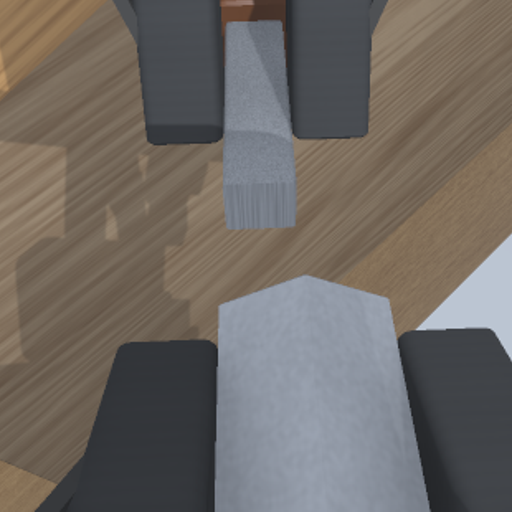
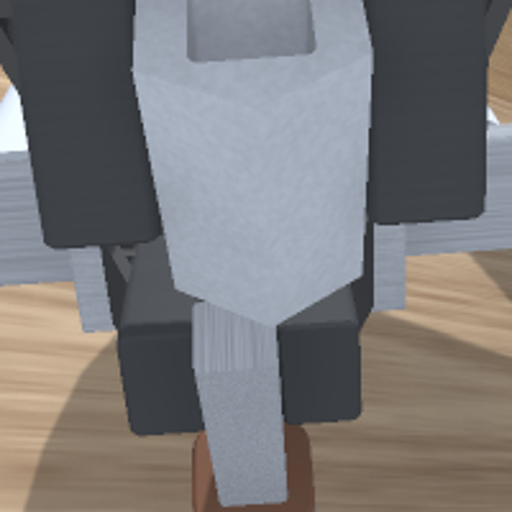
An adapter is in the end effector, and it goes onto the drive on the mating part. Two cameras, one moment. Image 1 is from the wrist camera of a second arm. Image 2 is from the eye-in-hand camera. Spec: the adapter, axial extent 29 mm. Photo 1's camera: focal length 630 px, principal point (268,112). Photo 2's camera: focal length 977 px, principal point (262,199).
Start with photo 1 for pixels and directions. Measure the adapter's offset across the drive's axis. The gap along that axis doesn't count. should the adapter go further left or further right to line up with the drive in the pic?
further left
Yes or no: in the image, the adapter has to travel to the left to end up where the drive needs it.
Yes
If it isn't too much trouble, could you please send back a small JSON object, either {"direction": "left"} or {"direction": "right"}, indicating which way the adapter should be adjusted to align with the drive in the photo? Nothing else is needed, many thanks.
{"direction": "left"}
